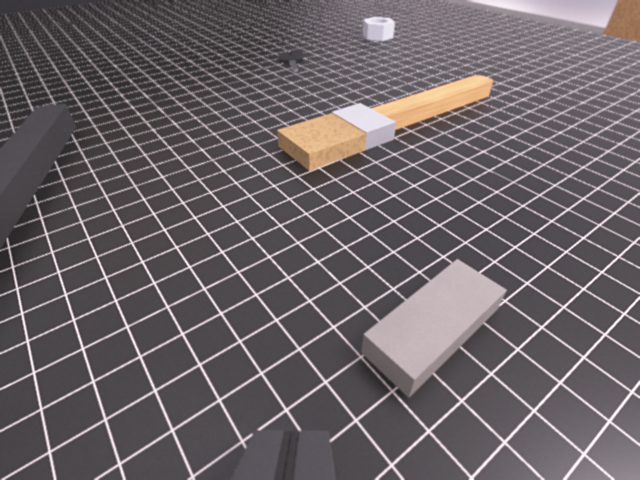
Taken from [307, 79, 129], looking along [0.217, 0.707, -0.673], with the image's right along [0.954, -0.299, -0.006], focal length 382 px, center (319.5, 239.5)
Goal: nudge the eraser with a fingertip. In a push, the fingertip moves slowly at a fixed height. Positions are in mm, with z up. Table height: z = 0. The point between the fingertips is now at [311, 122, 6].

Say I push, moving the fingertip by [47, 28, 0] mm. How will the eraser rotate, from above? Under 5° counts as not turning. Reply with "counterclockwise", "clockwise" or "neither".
clockwise

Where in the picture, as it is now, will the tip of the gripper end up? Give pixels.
[393, 332]

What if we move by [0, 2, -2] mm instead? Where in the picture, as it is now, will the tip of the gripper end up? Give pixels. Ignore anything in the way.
[289, 444]

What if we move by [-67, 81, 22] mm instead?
[58, 262]

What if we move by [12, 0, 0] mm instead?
[330, 436]
